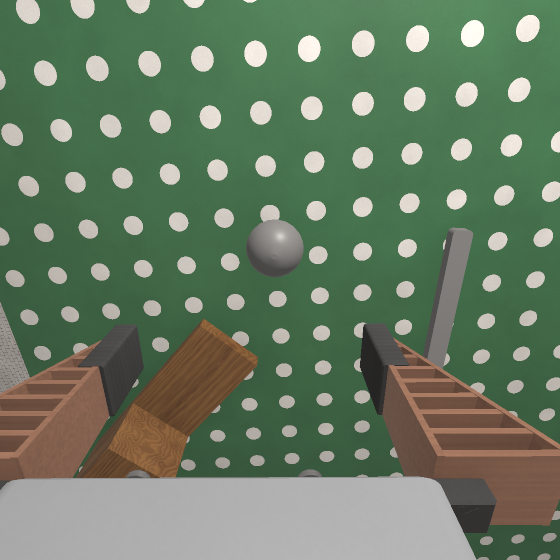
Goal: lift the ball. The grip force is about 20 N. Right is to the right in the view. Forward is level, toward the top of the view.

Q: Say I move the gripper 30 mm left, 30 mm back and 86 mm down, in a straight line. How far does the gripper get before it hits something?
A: All the way
